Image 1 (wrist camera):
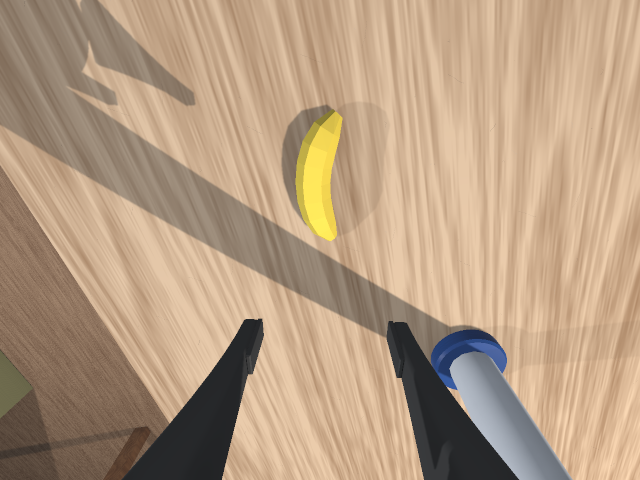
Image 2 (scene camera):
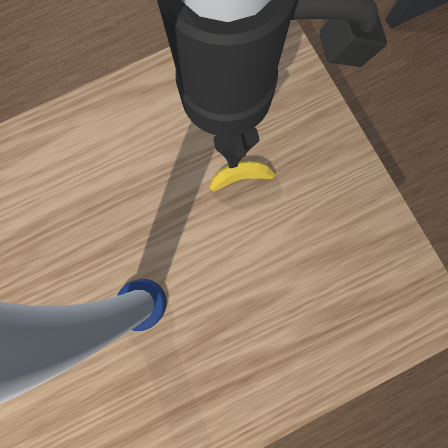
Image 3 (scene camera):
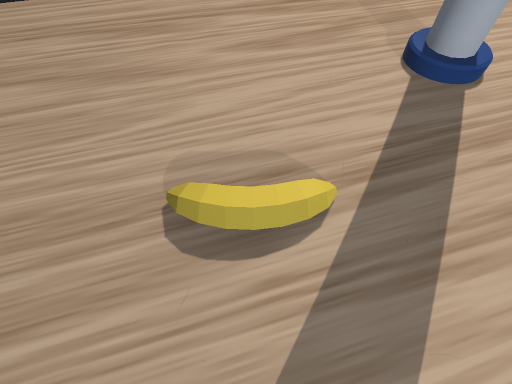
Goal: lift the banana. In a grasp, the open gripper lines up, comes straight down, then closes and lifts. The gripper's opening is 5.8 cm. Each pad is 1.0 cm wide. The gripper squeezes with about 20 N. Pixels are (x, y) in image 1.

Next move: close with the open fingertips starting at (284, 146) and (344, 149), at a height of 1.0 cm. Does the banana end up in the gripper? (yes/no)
yes
